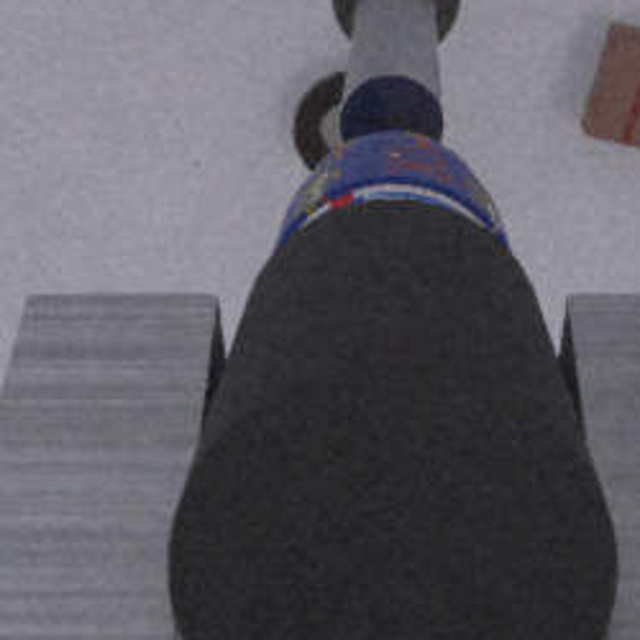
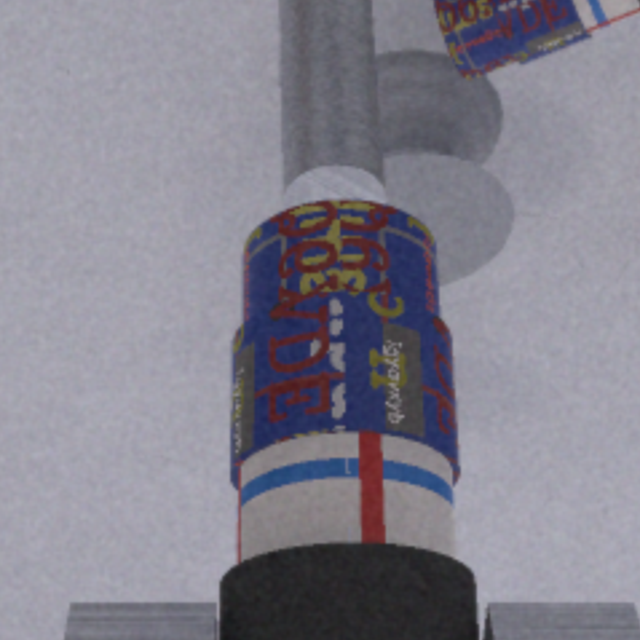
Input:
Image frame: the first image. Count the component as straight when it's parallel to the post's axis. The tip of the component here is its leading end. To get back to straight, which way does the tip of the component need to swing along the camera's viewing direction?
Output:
Toward the camera

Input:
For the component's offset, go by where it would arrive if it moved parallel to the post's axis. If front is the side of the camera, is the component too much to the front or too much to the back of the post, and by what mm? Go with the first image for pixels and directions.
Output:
Too much to the back, 5.4 mm.

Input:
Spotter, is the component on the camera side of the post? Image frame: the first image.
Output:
No

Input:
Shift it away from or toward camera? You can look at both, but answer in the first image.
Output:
Toward
